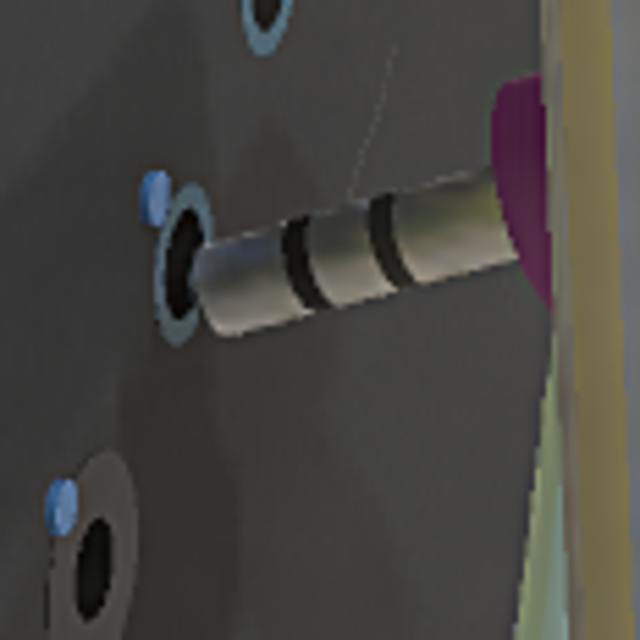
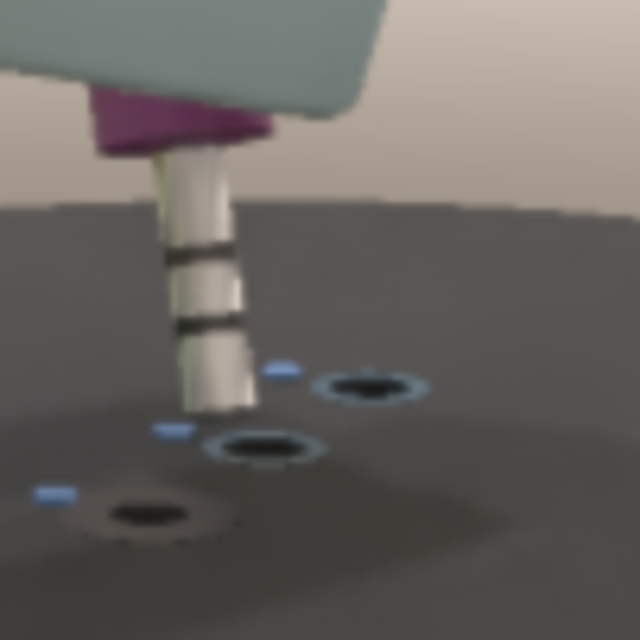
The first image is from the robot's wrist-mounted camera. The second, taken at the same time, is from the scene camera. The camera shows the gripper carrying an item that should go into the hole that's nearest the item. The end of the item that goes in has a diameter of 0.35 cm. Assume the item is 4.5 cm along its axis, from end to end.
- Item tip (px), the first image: (204, 293)
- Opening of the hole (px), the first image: (183, 264)
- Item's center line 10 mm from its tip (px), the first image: (446, 227)
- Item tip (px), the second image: (222, 420)
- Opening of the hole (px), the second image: (264, 448)
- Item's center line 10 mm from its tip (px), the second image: (195, 221)
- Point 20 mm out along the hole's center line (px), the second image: (259, 55)
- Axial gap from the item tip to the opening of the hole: 1.7 mm
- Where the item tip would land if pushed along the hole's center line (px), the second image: (222, 454)
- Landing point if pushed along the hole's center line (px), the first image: (161, 288)
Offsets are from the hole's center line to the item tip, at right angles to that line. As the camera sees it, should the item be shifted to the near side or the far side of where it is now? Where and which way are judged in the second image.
the far side
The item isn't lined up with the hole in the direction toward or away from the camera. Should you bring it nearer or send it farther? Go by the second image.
Farther
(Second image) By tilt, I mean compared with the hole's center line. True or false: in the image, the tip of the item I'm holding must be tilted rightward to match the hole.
False
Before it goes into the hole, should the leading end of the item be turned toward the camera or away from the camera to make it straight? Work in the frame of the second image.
away
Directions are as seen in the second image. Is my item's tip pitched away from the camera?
No.
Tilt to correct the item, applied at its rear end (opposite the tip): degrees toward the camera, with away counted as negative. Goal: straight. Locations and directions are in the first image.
-6°
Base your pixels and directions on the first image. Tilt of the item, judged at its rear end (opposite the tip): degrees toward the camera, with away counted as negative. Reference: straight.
6°
